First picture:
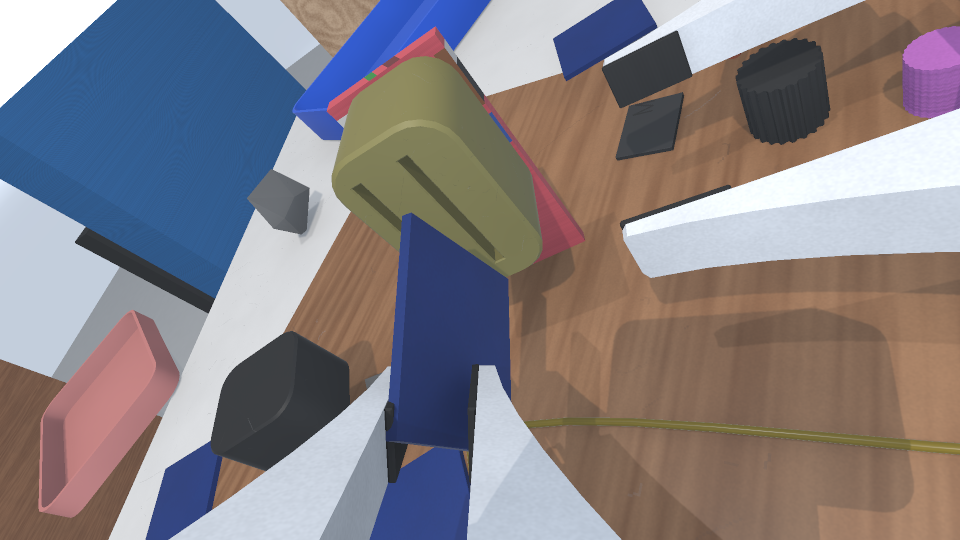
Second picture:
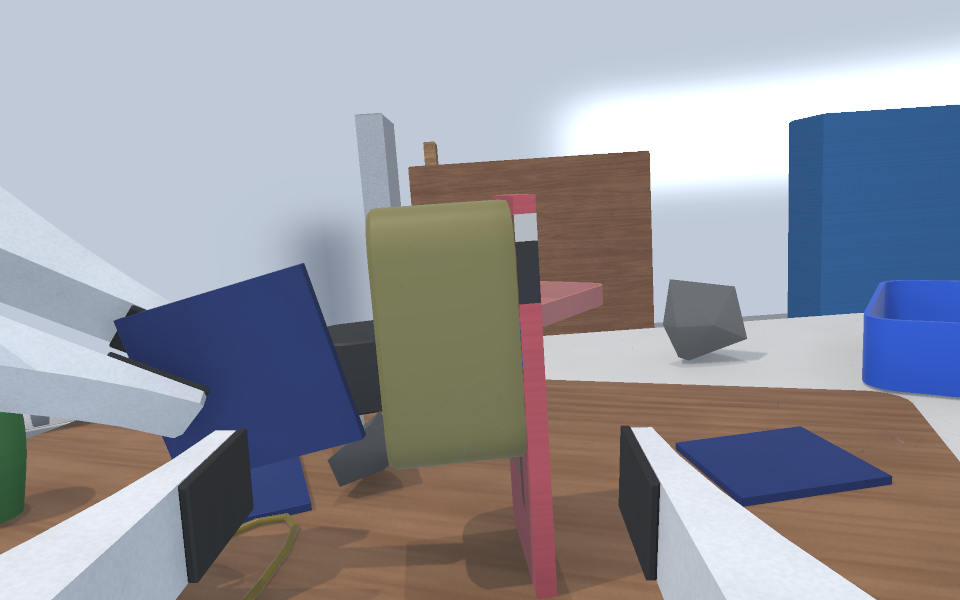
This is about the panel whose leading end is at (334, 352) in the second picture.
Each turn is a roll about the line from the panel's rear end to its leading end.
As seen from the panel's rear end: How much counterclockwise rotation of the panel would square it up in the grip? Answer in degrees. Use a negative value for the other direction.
-31

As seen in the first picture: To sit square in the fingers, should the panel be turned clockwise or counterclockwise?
Clockwise

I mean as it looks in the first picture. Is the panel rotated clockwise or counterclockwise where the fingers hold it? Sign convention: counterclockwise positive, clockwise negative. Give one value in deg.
31
